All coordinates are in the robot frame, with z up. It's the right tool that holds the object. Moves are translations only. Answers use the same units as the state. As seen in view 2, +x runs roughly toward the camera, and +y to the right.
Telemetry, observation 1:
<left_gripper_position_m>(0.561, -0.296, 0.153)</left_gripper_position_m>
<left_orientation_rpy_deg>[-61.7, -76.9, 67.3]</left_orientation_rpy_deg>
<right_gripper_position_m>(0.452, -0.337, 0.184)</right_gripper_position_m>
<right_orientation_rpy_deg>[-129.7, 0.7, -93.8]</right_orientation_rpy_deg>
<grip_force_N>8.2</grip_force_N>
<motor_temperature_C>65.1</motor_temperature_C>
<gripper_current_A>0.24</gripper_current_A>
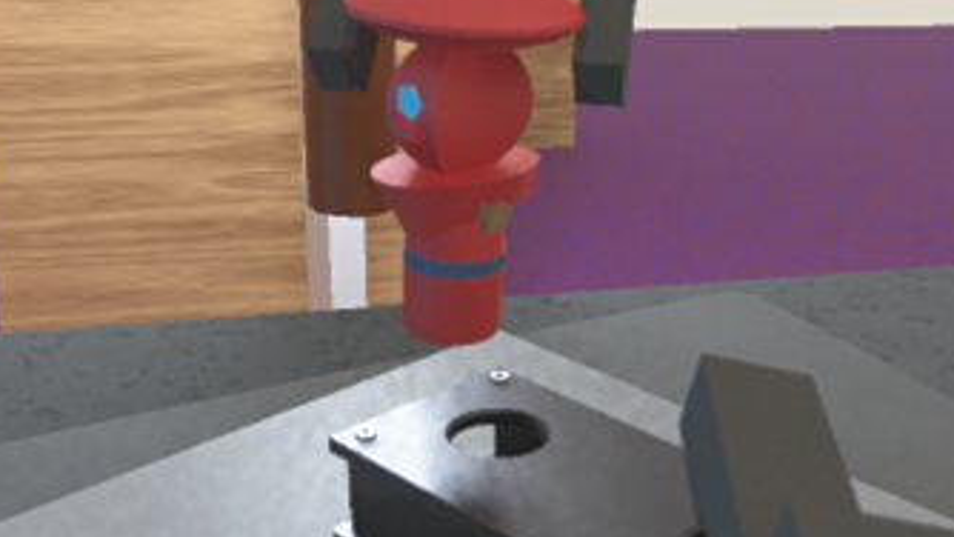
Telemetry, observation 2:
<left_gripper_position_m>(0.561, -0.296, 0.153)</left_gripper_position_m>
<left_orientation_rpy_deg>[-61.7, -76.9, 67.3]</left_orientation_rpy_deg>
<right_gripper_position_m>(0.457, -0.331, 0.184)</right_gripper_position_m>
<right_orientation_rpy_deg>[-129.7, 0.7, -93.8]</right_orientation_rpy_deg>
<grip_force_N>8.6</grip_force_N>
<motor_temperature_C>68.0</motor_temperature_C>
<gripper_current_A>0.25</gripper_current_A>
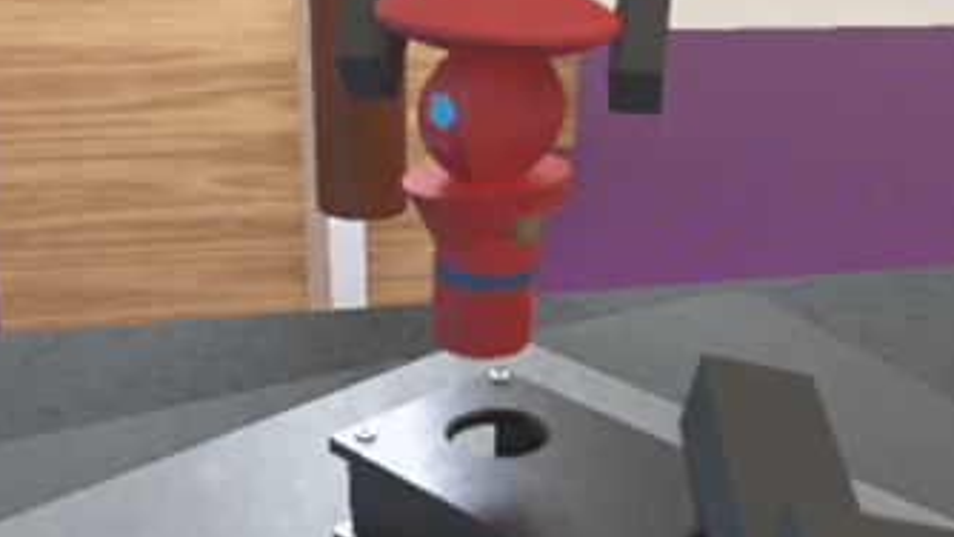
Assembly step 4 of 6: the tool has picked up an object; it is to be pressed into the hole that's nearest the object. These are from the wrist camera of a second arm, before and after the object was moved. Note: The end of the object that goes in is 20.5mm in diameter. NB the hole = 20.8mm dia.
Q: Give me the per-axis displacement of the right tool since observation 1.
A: (0.005, 0.006, 0.000)

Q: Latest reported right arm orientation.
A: [-129.7, 0.7, -93.8]
